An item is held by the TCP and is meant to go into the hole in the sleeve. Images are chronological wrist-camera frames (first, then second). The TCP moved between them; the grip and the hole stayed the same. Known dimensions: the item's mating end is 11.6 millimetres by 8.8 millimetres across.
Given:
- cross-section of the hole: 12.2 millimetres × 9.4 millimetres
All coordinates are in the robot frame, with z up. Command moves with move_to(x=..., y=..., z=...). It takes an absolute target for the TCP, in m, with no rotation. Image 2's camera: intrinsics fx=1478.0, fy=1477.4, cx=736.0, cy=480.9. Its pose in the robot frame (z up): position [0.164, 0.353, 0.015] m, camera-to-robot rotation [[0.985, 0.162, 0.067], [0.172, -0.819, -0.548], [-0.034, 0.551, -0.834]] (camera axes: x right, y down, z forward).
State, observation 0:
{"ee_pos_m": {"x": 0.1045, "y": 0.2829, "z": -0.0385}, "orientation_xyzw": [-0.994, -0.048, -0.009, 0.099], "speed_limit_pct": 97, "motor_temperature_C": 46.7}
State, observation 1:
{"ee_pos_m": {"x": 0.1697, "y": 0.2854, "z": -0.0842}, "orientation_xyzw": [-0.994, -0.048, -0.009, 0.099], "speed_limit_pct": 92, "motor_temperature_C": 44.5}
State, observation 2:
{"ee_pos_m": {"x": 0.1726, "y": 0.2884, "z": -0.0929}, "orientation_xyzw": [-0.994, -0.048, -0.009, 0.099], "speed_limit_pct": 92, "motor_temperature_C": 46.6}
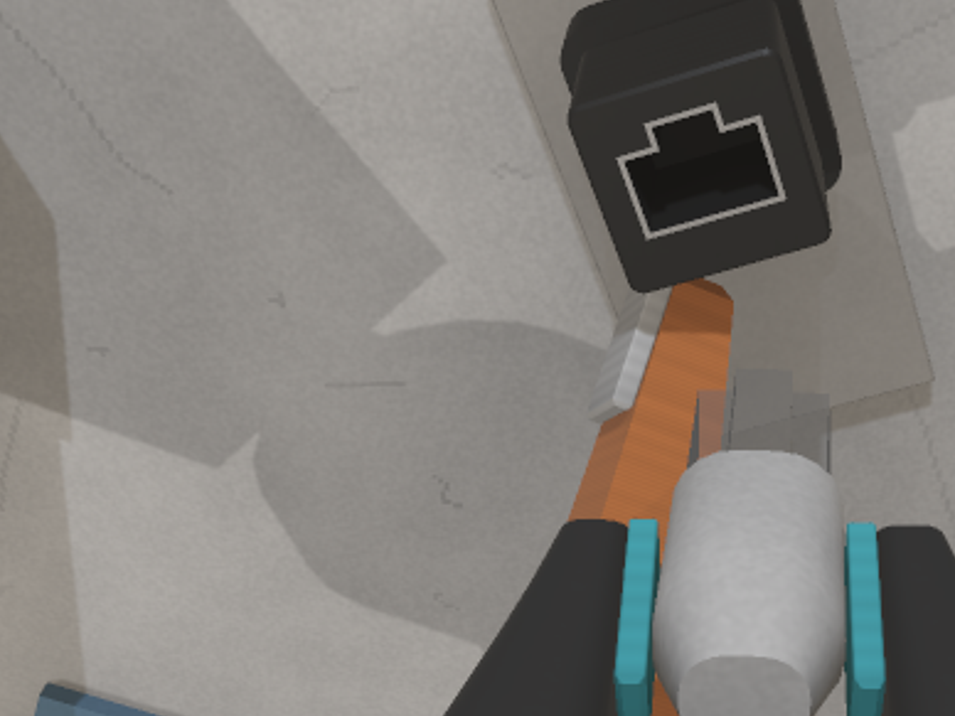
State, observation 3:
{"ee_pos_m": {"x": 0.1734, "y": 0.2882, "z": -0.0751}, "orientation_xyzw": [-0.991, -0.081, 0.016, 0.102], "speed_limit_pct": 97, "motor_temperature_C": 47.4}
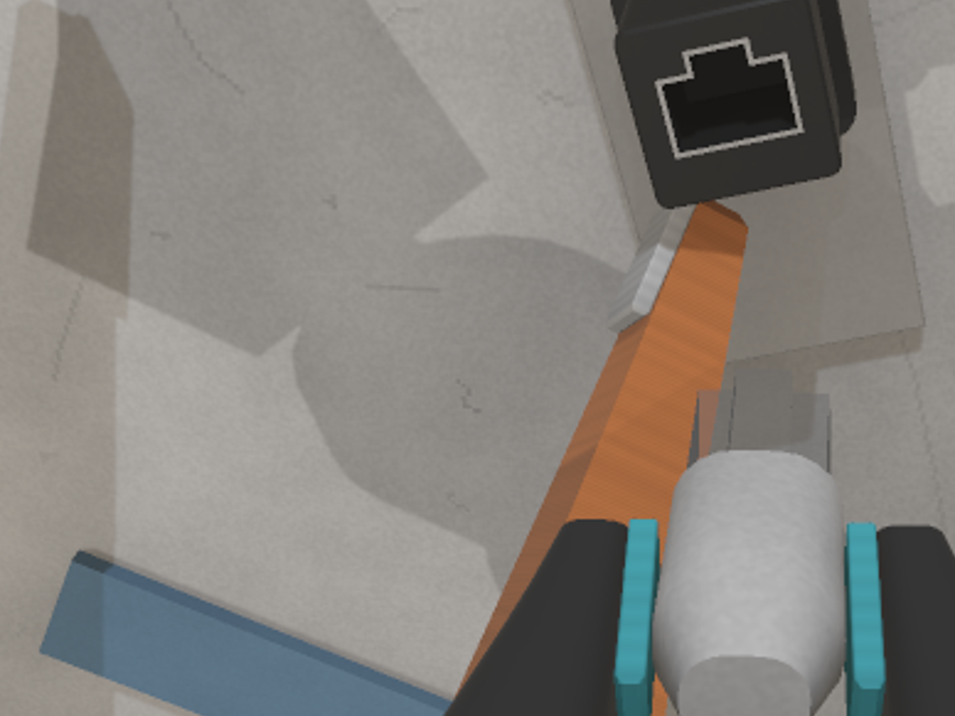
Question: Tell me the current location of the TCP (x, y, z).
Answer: {"x": 0.1734, "y": 0.2882, "z": -0.0751}
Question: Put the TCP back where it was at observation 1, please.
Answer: move_to(x=0.1697, y=0.2854, z=-0.0842)
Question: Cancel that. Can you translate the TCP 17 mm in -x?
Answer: move_to(x=0.1564, y=0.2882, z=-0.0751)
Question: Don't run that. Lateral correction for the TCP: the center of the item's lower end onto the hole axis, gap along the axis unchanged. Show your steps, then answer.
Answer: Now at {"x": 0.1734, "y": 0.2882, "z": -0.0751}
Move by {"x": -0.0073, "y": 0.0181, "z": 0.0000}
x: 0.1734 - 0.0073 = 0.1661
y: 0.2882 + 0.0181 = 0.3063
z: -0.0751 + 0.0000 = -0.0751
Final answer: move_to(x=0.1661, y=0.3063, z=-0.0751)
